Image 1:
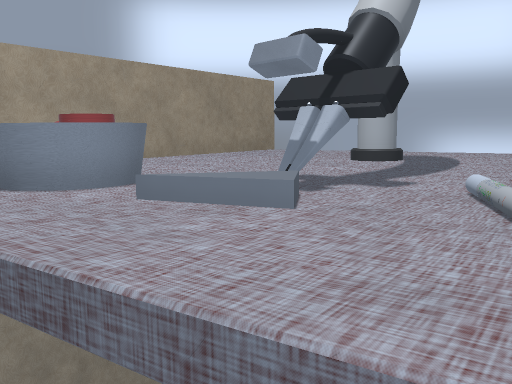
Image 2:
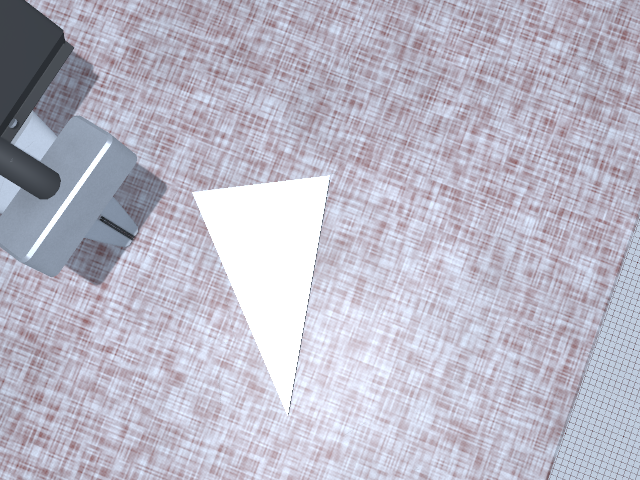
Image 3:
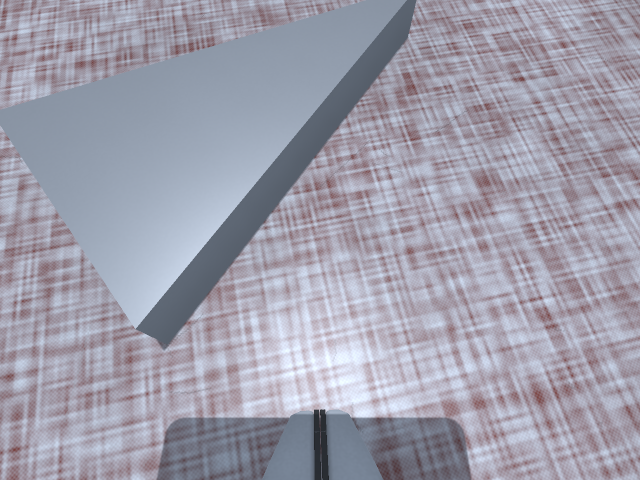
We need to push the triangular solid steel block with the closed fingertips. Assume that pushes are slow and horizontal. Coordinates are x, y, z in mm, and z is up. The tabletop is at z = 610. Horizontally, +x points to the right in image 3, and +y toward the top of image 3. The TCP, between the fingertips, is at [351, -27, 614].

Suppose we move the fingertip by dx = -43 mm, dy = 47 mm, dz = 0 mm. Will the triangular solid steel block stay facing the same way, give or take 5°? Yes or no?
No
